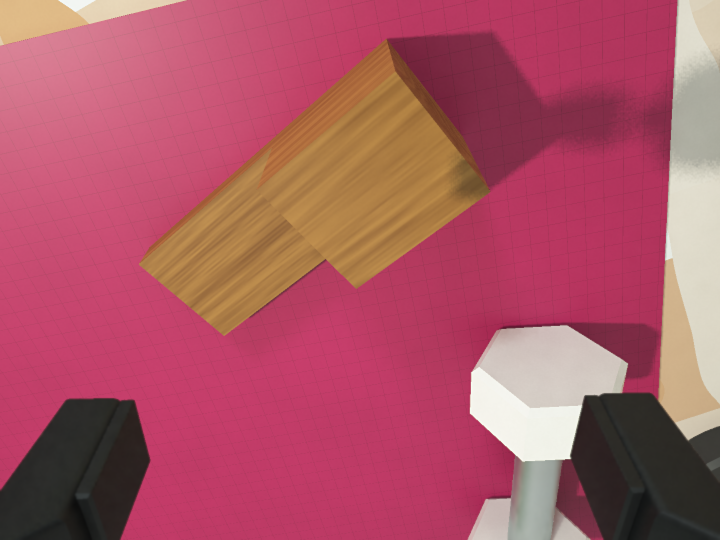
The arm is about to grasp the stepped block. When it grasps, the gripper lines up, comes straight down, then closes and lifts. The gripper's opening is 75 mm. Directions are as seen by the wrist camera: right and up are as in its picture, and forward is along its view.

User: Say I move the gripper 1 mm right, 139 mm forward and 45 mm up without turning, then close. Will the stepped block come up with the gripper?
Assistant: No.
